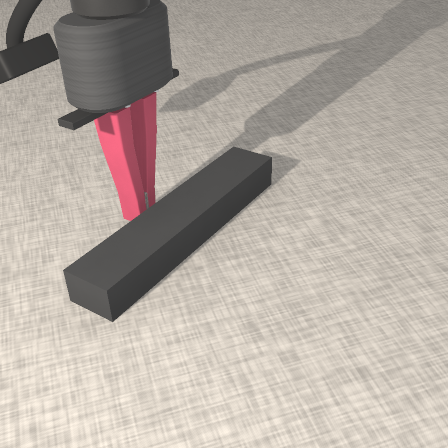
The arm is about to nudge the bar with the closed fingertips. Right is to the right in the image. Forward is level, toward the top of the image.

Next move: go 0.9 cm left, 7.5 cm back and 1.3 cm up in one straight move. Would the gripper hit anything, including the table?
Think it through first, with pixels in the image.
Path of the gripper's tip: (140, 216) to (115, 256)
Height above the table: 0.5 cm to 1.8 cm
After 3.1 cm, a finger hits the bar at (146, 209).
Answer: Yes
